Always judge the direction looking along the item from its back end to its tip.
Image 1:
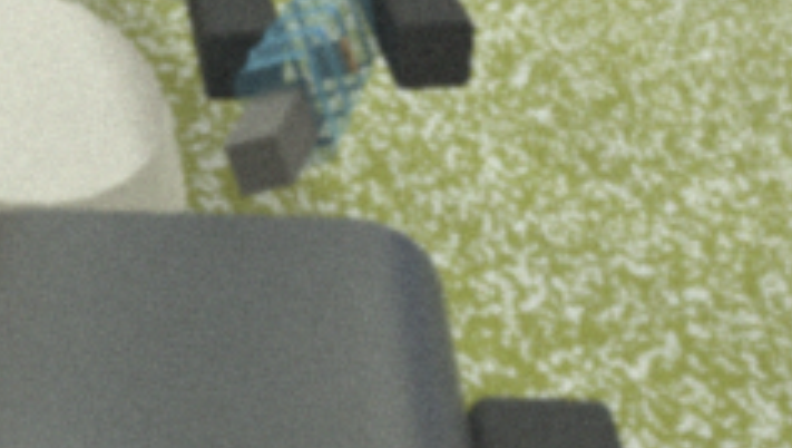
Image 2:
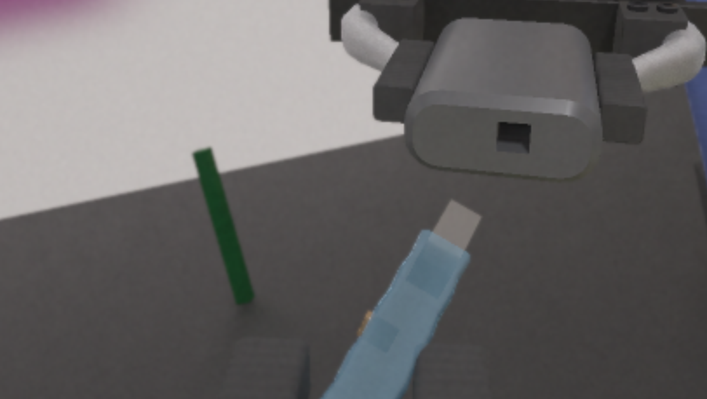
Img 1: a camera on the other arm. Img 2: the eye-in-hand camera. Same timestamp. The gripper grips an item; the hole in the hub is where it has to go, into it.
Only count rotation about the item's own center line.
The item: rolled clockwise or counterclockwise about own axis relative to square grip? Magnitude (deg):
clockwise, 19°

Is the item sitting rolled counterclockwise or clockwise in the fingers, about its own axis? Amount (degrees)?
clockwise, 19°
